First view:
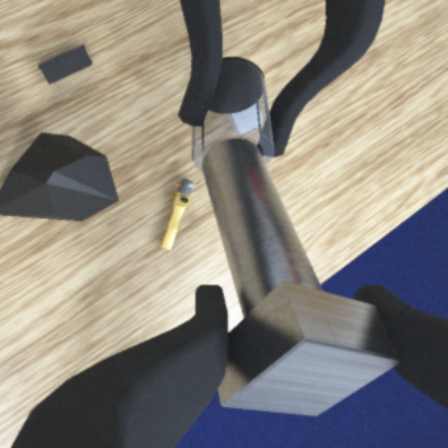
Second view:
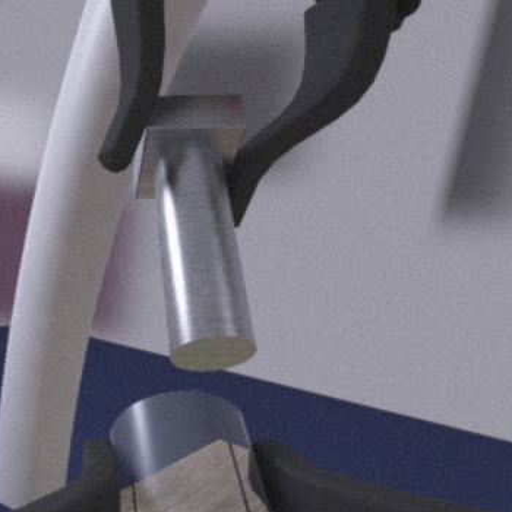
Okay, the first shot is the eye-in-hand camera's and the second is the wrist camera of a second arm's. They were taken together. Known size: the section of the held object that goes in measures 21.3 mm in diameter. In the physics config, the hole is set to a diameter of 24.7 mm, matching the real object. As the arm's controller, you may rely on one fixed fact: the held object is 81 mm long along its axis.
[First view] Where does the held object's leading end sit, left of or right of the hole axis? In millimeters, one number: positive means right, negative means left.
-0.7
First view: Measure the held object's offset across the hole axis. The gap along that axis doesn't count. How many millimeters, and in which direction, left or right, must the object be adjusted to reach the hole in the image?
0.7 mm, right
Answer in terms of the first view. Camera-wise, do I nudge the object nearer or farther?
farther
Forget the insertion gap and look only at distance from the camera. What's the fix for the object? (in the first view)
Move it away from the camera.
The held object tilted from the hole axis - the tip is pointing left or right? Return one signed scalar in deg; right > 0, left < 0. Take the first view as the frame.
-10
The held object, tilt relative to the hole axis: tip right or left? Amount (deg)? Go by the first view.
10° left
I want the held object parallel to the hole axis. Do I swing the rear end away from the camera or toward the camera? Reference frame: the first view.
Away
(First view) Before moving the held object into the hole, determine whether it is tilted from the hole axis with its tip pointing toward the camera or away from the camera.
Away
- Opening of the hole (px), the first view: [232, 155]
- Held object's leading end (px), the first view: [231, 163]
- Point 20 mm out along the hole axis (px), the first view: [235, 197]
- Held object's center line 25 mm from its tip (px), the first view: [248, 211]
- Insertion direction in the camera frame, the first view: [0.01, -0.86, 0.52]
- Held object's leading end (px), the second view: [212, 354]
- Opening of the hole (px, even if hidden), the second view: [175, 430]
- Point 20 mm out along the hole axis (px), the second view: [164, 371]
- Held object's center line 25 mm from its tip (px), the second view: [201, 274]
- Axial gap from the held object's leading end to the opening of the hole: 15.4 mm
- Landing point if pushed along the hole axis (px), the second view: [226, 402]
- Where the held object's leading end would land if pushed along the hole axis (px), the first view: [229, 130]
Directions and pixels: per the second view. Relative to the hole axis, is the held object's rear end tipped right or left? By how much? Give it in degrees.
6° right
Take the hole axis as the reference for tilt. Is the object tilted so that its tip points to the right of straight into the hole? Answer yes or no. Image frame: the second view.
no
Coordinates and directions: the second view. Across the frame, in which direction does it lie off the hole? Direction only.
right
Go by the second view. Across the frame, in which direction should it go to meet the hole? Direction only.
left
